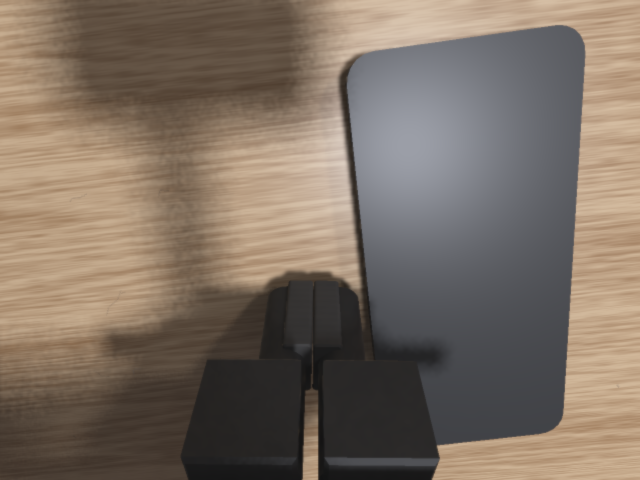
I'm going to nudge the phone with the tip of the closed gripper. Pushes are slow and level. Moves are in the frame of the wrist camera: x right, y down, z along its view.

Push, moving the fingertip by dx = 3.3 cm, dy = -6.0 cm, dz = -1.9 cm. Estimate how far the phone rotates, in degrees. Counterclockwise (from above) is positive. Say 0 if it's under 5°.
-22

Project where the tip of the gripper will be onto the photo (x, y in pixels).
[423, 108]

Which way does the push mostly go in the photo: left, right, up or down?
up

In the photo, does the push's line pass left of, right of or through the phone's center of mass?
Left of it

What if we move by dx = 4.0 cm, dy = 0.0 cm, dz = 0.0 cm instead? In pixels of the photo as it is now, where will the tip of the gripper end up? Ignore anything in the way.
[430, 302]

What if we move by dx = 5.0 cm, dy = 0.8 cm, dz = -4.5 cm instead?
[528, 369]
